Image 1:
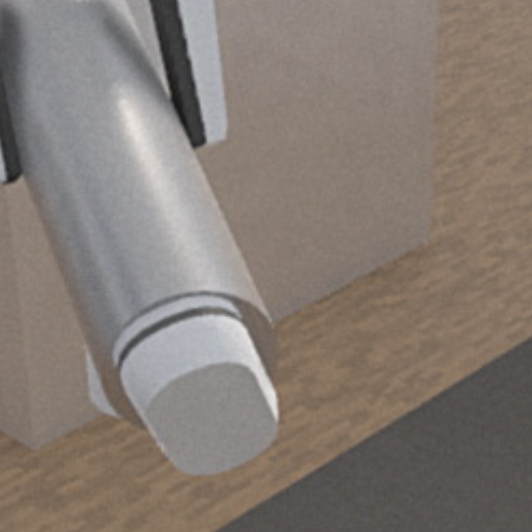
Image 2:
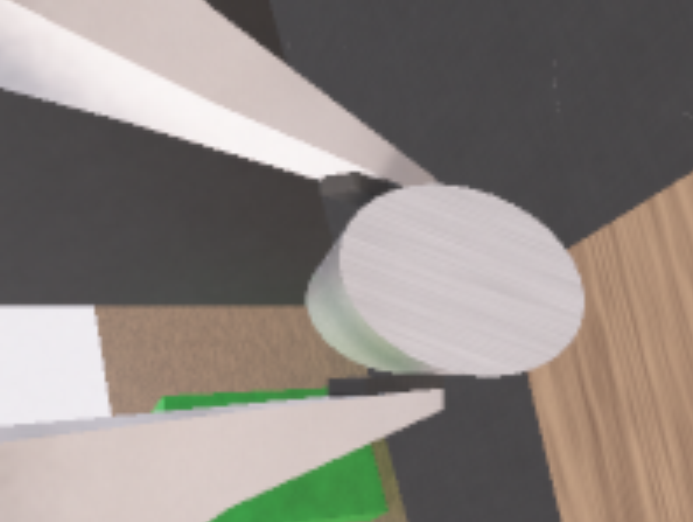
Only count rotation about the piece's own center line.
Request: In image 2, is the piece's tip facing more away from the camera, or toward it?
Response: away

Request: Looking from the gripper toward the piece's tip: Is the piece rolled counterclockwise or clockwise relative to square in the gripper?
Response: clockwise

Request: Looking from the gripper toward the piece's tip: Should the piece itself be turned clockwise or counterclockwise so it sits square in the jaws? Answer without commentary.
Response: counterclockwise

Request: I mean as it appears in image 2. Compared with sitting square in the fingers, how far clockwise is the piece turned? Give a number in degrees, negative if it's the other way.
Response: 21.3
